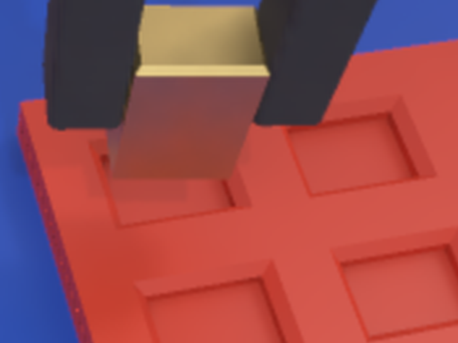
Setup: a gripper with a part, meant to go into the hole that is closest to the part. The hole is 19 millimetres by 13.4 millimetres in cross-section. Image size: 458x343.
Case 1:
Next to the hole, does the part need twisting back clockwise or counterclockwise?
counterclockwise
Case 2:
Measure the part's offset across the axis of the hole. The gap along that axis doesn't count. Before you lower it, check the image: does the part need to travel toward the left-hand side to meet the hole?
No
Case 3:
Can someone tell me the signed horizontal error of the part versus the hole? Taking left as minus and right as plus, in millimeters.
-2 mm
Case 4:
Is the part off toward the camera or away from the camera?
toward the camera
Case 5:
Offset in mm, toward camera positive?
9 mm
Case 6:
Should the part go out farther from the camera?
Yes
